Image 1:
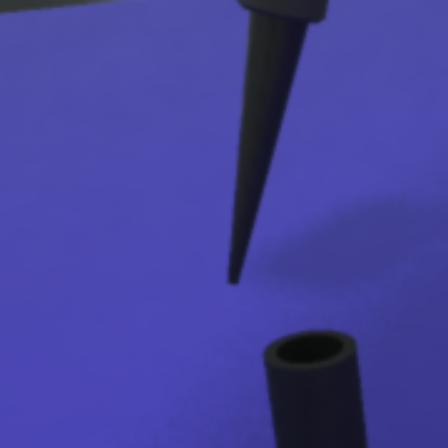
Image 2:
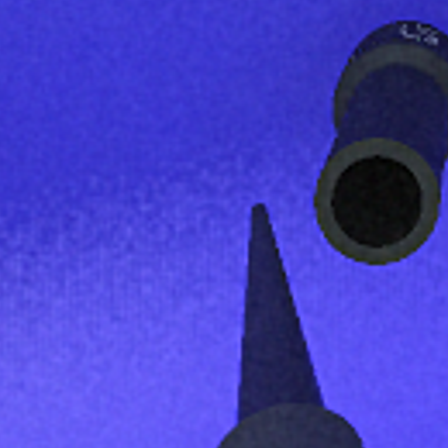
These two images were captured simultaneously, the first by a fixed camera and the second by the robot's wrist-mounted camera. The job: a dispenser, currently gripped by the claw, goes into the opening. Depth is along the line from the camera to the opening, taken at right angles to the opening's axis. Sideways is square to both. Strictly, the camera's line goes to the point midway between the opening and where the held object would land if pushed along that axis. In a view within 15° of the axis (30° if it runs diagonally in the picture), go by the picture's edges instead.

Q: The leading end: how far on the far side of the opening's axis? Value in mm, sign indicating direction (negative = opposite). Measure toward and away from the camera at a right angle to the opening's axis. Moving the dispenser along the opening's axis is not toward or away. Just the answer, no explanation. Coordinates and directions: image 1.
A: -7.9

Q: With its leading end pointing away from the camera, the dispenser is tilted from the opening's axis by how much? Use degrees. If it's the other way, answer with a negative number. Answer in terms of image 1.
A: -2

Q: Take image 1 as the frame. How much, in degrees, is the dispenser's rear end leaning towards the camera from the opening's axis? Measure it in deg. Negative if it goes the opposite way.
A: -2

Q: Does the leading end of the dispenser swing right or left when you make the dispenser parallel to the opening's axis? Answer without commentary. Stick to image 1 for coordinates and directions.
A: right

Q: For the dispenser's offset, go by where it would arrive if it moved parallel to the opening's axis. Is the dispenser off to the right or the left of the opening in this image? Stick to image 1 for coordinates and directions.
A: The left

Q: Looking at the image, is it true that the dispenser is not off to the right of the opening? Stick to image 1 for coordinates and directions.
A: Yes
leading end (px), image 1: [232, 282]
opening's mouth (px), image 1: [309, 348]
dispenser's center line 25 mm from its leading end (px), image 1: [255, 153]
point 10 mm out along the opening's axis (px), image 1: [304, 303]
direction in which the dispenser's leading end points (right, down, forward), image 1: [-0.23, 0.92, 0.31]
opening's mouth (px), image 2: [377, 201]
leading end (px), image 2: [258, 210]
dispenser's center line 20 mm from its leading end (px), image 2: [267, 294]
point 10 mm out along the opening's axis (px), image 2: [371, 223]
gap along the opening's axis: 19.2 mm
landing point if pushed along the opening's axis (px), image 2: [280, 170]
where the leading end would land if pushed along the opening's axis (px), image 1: [246, 374]
